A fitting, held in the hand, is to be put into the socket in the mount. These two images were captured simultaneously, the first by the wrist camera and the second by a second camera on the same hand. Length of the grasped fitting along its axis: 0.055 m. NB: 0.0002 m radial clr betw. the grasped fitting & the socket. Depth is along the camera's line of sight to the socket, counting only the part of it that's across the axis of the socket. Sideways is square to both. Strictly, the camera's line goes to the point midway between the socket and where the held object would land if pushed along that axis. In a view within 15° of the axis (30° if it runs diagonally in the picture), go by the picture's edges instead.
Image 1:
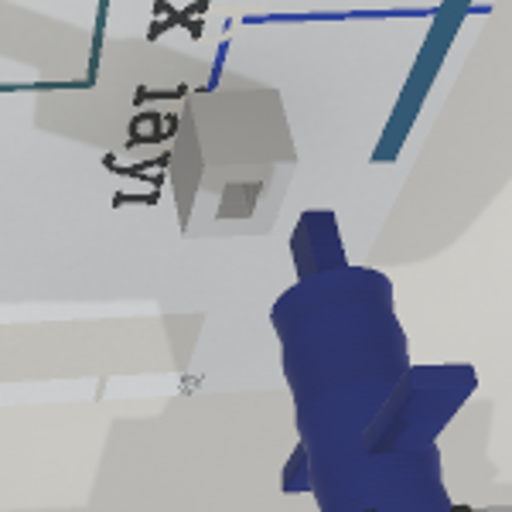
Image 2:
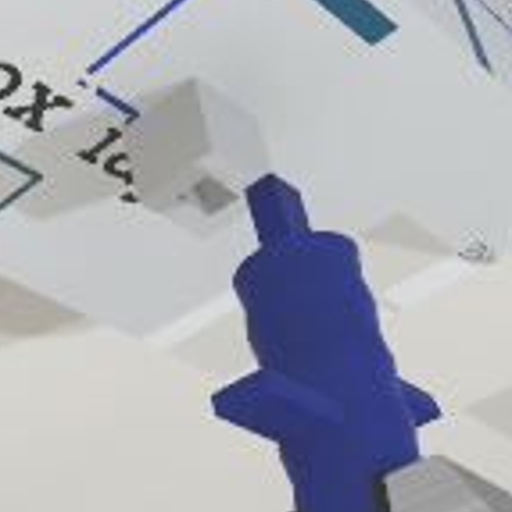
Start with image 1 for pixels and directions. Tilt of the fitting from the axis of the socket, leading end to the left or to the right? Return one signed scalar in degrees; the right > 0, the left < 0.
1

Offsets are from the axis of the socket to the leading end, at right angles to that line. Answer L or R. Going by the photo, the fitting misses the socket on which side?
R

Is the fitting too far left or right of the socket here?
right

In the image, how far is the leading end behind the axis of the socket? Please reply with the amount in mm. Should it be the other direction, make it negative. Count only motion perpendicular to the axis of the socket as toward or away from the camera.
2

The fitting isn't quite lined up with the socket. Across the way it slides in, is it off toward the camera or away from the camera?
away

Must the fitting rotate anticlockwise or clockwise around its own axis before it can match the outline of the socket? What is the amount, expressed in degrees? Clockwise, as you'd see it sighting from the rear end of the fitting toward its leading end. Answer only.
Anticlockwise, 1°
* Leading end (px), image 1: (310, 225)
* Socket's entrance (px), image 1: (238, 201)
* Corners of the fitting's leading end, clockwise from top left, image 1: (302, 210), (333, 208), (318, 239), (288, 240)
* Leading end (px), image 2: (271, 188)
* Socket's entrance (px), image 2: (208, 197)
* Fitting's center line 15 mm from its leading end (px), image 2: (324, 367)
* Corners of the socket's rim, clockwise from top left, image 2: (176, 197), (207, 177), (240, 197), (210, 217)
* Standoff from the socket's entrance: 3 mm
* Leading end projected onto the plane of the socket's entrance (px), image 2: (263, 160)
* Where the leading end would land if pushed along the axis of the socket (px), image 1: (303, 197)
